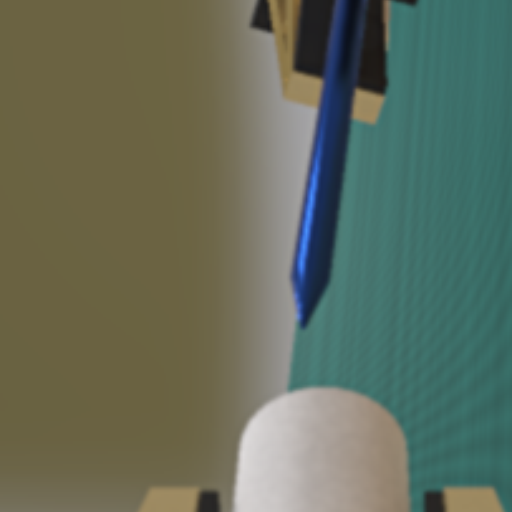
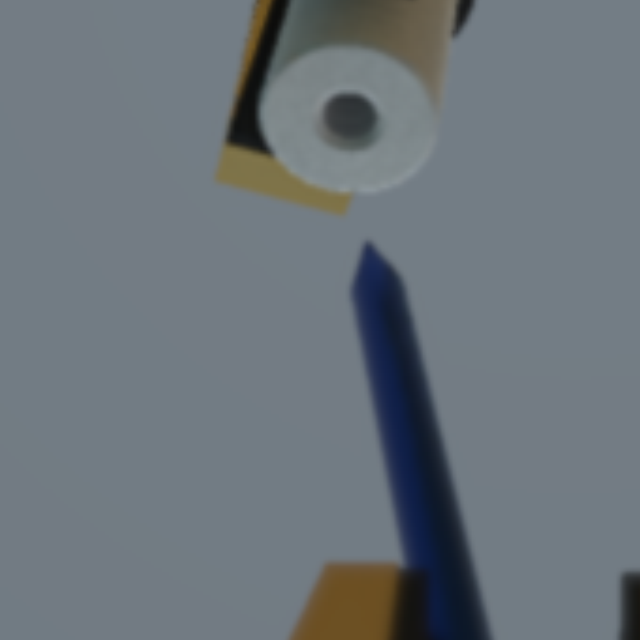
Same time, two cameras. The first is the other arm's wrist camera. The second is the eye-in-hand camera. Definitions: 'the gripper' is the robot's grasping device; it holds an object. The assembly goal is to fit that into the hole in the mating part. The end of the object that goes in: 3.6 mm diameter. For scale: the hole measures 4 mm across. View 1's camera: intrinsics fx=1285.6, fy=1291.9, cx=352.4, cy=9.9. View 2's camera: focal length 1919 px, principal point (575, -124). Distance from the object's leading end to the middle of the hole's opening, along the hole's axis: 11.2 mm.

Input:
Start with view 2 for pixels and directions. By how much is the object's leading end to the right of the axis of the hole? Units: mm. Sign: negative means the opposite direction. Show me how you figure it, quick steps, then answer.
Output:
Tip at (367, 244), hole at (349, 120)
Gap along the axis ≈ 11.2 mm
Pushed straight in, it lands at (384, 154)
Its miss has a component of 41.5 px right
Scale that way ≈ 13.85 px/mm
Offset = 41.5 / 13.85 = 3.0 mm
Answer: 3.0
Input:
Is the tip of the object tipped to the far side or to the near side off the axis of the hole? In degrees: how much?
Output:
far side, 4°
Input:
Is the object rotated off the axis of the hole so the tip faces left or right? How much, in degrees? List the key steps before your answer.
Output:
Tip at (367, 244)
30 mm back along its center line: (437, 557)
If it were straight, that would be at (305, 574)
The difference has a component of 125.4 px right
At about 18.77 px/mm, that's 125.4 / 18.77 = 6.7 mm
Its tail end leans asin(6.7 / 30) = 13° that way, so its tip points left
Answer: left, 13°
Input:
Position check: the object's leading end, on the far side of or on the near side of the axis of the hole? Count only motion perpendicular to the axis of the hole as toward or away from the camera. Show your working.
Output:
View 2: tip at (367, 244), hole at (349, 120)
View 1: tip at (303, 327), hole at (323, 450)
Let g be the gap along the axis, d the offset away from view 2's camera, and s the offset to the right in view 2
s ≈ 3.0 mm
In view 2 it looks 7.8 mm out along the axis: 0.53 g + 0.85 d - 0.02 s = 7.8
In view 1 it looks 9.9 mm out along the axis: 0.67 g + 0.04 d + 0.74 s = 9.9
Solving: g = 11.3 mm, d = 2.2 mm
Answer: far side
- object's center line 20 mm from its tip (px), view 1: (327, 166)
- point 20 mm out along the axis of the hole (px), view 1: (328, 296)
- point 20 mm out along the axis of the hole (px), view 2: (311, 287)
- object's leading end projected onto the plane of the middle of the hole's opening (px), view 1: (297, 418)
